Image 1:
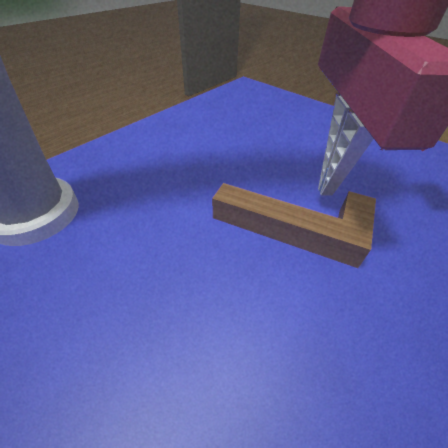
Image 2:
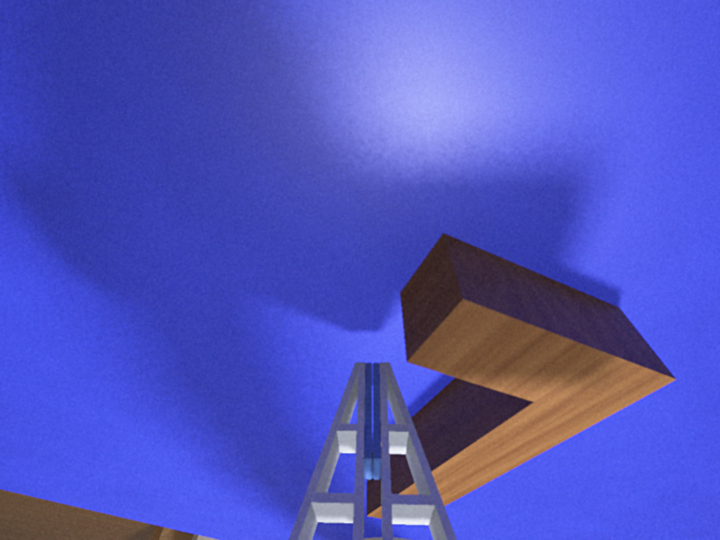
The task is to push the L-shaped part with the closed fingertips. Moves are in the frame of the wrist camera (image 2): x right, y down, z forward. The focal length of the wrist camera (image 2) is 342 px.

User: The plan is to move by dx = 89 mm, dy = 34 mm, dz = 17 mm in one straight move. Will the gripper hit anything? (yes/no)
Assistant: yes
